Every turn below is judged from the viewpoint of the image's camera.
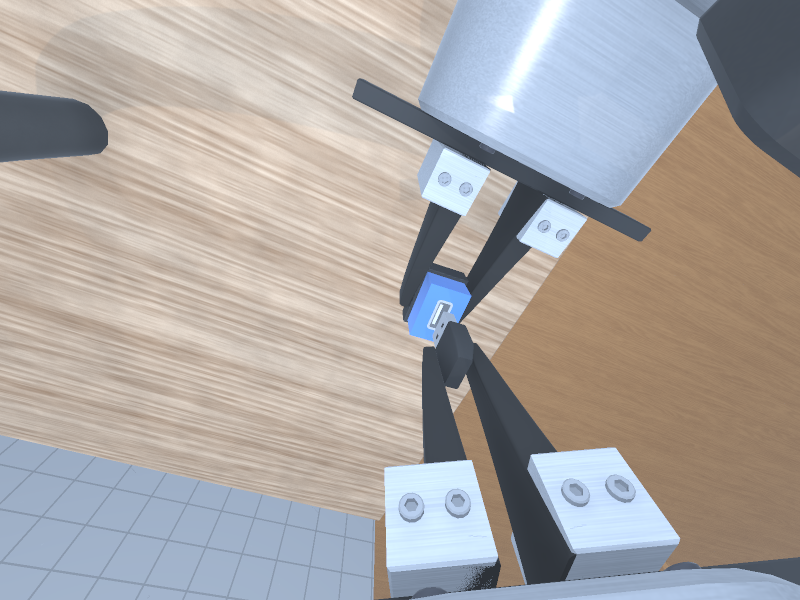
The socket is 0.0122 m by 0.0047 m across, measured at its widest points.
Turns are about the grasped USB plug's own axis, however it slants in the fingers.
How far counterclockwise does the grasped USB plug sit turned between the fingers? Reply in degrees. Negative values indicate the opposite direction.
-22
